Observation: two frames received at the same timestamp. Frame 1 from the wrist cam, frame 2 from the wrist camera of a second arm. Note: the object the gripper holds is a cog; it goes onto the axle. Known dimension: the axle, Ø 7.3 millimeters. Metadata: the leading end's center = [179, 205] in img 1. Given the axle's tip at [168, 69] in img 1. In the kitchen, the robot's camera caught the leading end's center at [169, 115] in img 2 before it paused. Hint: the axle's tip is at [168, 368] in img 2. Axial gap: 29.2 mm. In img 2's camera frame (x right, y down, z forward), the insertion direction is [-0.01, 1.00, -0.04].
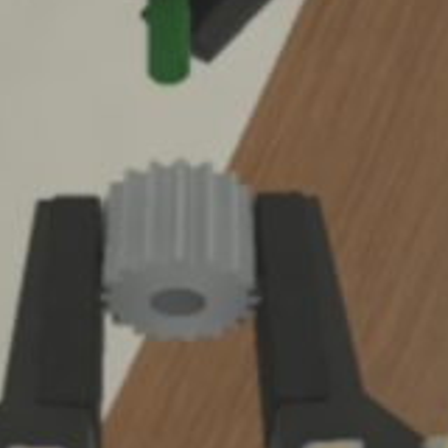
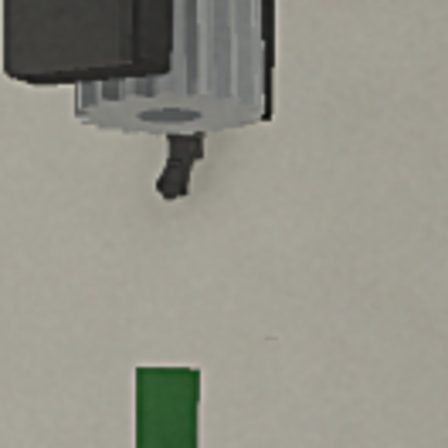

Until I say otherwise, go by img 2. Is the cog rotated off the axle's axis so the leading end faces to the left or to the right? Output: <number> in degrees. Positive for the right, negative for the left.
1
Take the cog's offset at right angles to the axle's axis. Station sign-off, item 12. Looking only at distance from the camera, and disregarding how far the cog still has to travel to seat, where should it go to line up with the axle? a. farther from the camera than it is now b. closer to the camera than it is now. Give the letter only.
a
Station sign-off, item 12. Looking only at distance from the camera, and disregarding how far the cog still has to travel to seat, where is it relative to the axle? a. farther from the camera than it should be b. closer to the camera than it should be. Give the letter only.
b
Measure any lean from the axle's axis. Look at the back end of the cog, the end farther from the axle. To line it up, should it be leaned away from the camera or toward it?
Toward it
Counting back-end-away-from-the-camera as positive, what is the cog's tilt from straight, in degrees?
2 degrees
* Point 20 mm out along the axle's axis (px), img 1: [169, 160]
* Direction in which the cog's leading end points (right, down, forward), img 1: [0.02, -0.68, 0.73]
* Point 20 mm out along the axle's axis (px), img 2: [170, 196]
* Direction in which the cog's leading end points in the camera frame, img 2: [0.01, 1.00, -0.08]
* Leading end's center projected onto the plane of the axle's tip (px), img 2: [166, 368]
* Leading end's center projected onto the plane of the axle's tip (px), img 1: [176, 67]
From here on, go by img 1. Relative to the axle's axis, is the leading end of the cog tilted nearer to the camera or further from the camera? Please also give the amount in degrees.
Nearer, 2°
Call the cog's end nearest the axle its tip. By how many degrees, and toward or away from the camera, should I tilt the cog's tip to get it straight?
2 degrees, away from the camera.
